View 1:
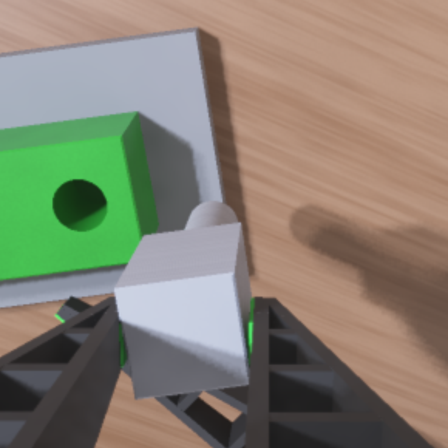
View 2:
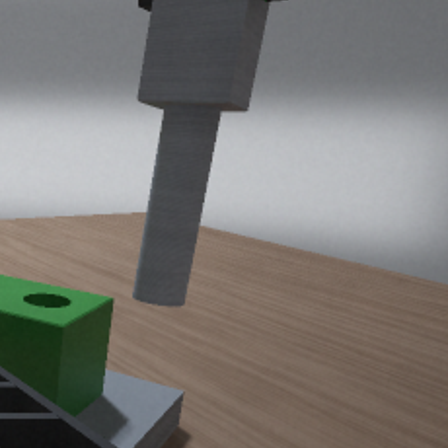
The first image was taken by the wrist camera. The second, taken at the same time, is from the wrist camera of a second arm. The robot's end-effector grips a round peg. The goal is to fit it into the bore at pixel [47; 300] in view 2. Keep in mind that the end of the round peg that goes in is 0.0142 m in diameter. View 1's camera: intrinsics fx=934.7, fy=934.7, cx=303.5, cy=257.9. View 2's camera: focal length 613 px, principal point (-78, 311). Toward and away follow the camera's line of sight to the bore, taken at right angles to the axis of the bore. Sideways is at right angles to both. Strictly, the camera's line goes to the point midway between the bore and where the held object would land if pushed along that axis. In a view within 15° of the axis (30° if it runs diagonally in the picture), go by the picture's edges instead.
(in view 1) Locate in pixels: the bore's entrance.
(79, 205)
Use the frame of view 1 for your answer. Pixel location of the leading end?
(213, 225)
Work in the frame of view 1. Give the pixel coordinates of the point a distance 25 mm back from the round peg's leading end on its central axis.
(207, 246)
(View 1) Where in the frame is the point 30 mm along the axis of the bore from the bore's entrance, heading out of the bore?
(59, 238)
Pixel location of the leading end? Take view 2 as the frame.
(157, 300)
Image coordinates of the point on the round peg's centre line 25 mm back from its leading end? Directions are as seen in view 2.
(173, 212)
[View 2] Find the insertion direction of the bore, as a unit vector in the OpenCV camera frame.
[-0.02, 0.95, 0.32]
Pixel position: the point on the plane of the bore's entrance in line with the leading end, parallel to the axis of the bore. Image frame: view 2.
(153, 333)
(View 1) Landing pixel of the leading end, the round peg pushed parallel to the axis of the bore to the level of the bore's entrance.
(215, 214)
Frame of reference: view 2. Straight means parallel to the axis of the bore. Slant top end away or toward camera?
toward
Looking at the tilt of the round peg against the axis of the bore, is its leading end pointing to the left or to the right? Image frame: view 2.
left
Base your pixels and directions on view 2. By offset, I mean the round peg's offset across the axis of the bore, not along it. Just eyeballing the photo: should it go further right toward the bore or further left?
It should go further left.
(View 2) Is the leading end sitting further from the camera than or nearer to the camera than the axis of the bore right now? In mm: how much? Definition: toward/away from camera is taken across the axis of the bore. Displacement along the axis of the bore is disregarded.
22 mm nearer
